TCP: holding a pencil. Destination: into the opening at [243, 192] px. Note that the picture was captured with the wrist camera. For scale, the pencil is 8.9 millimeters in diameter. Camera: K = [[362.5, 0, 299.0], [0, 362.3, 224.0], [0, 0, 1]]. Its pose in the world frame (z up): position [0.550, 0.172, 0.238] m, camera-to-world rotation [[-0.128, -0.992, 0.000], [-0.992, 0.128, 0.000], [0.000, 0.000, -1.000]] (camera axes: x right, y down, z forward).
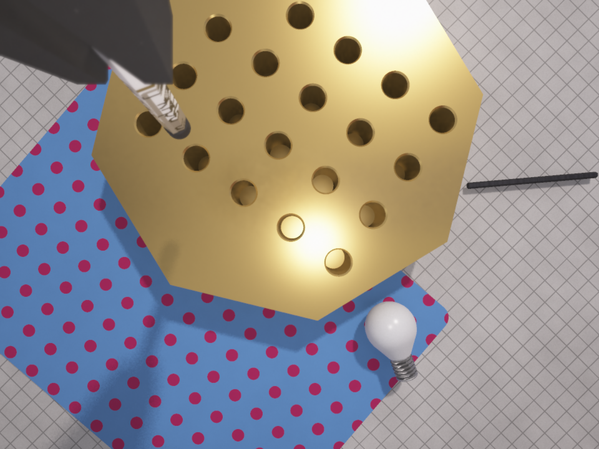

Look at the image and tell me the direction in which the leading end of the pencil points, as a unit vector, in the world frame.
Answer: [0.02, 0.13, -0.99]

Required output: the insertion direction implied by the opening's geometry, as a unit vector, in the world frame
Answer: [0.00, 0.00, -1.00]

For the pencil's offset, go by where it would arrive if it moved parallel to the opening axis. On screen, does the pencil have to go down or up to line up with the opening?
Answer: Down

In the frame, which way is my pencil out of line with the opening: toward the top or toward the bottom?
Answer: top

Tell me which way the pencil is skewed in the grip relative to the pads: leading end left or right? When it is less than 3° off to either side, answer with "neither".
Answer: Left

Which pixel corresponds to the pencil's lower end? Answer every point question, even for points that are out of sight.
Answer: [179, 128]

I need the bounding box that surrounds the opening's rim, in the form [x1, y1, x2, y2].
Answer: [230, 180, 256, 205]

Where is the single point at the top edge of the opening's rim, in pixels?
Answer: [243, 180]

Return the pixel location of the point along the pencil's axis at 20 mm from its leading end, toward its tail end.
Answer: [167, 112]

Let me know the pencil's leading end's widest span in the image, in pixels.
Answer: 18 px

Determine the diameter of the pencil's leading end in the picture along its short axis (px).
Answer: 18 px

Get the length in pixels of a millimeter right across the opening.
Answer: 1.8

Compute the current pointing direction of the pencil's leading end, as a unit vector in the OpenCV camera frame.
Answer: [-0.13, 0.00, 0.99]

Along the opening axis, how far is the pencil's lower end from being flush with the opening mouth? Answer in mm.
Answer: Hard to tell when looking along the axis: roughly 46 to 67 mm. A side view would help.

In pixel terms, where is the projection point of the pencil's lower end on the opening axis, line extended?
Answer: [218, 178]

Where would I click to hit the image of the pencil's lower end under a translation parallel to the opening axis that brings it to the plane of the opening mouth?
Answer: [216, 158]
